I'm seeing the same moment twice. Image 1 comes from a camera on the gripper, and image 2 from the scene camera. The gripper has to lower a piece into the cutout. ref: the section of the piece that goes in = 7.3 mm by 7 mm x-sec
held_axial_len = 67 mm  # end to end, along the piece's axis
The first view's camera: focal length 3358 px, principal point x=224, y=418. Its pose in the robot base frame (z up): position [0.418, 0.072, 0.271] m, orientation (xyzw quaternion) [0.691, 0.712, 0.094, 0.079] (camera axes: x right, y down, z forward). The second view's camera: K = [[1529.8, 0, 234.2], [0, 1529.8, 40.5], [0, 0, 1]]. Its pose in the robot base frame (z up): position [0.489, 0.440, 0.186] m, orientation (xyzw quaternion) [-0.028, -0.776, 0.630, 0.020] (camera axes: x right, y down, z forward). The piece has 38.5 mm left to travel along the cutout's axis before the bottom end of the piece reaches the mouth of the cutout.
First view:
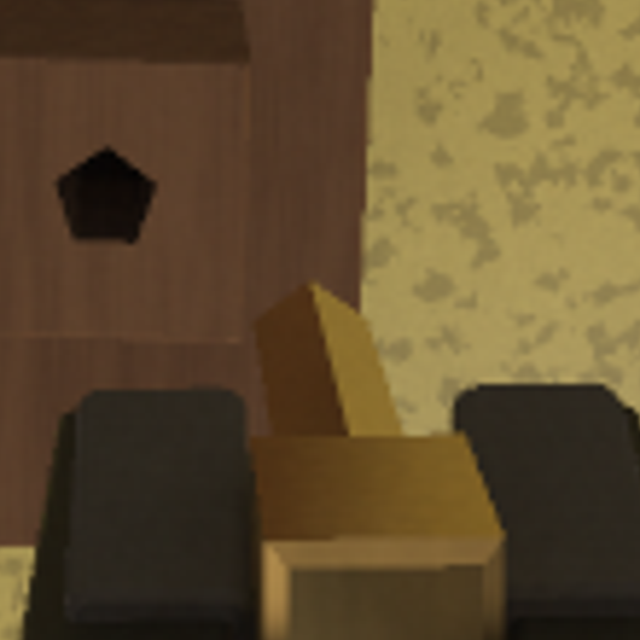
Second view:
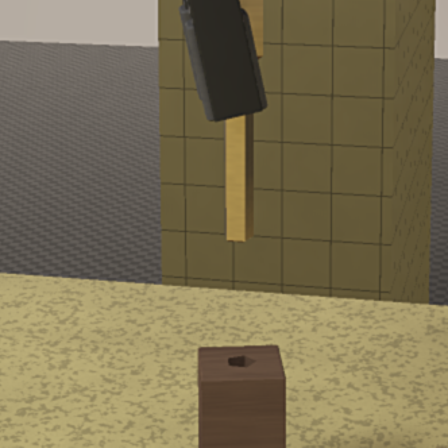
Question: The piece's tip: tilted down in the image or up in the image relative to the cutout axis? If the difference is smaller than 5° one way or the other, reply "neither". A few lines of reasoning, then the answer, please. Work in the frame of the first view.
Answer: Tip at x=309, y=337
50 mm back along its center line: x=361, y=556
If it were straight, that would be at x=351, y=558
The difference has a component of 1.6 px up in the image
At about 19.38 px/mm, that's 1.6 / 19.38 = 0.1 mm
Its back end leans asin(0.1 / 50) = 0° that way
Answer: neither
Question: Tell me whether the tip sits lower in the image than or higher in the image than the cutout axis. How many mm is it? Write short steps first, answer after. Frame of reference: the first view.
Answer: Tip at x=309, y=337, cutout at x=105, y=199
Gap along the axis ≈ 38.5 mm
Pushed straight in, it lands at x=288, y=224
Its miss has a component of 26.1 px down in the image
Scale that way ≈ 13.13 px/mm
Offset = 26.1 / 13.13 = 2.0 mm
Answer: 2.0 mm lower
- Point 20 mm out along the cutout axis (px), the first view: x=100, y=251
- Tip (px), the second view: x=238, y=238
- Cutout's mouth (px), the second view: x=240, y=361
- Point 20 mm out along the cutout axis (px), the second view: x=240, y=288
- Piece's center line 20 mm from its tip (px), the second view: x=238, y=159
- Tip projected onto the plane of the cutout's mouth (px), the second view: x=238, y=384
